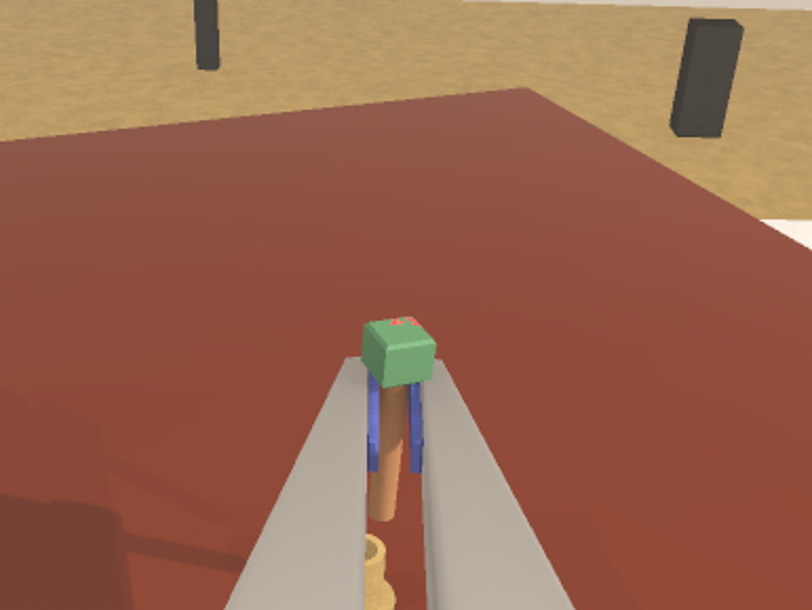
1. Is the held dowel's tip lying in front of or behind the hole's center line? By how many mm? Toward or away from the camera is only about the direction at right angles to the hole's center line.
2.7 mm behind

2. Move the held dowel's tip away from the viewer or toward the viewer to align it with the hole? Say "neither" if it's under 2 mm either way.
toward

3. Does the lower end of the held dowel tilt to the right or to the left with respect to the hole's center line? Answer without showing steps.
left

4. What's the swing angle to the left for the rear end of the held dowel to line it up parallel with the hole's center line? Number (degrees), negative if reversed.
2

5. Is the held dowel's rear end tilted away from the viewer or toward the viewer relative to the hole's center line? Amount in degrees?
0°

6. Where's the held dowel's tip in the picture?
(380,514)

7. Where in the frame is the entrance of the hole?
(361,549)

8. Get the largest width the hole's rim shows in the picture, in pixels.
33

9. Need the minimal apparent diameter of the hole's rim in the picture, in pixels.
22

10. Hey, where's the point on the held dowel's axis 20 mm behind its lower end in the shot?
(391,409)

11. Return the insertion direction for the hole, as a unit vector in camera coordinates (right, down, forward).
[-0.02, 0.86, 0.51]

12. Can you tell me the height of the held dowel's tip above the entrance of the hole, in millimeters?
4.9

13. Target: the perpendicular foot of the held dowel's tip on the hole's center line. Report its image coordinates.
(362,525)

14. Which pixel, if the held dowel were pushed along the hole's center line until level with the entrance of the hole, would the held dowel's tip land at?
(379,538)

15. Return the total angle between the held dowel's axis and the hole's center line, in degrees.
2
